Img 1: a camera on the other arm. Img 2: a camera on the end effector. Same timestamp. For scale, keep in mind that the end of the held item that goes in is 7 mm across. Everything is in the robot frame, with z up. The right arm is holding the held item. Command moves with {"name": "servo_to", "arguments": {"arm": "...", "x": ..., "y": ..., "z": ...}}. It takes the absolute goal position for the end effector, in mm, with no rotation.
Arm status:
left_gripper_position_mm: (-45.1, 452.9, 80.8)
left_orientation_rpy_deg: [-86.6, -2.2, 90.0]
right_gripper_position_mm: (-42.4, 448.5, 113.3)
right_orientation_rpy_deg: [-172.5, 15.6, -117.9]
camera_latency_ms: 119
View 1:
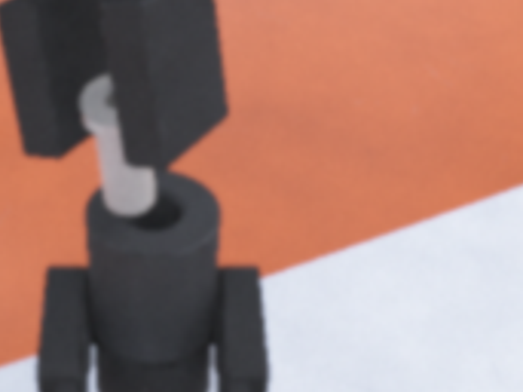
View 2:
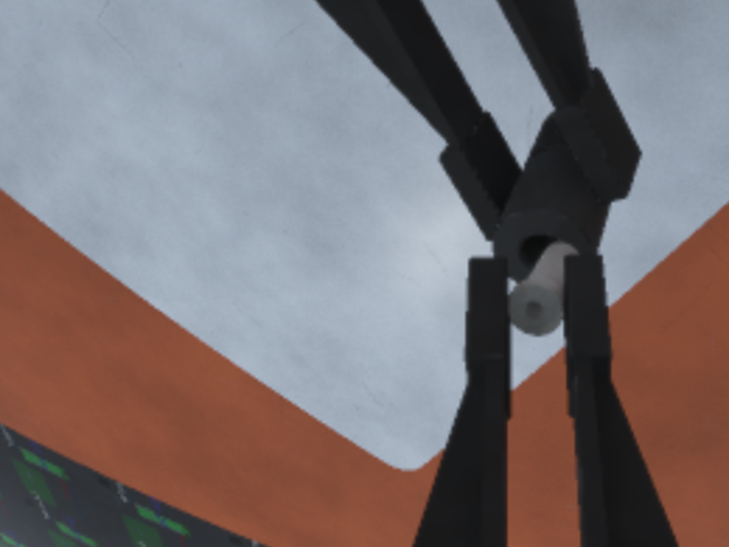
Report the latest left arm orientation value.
[-86.6, -2.2, 90.0]
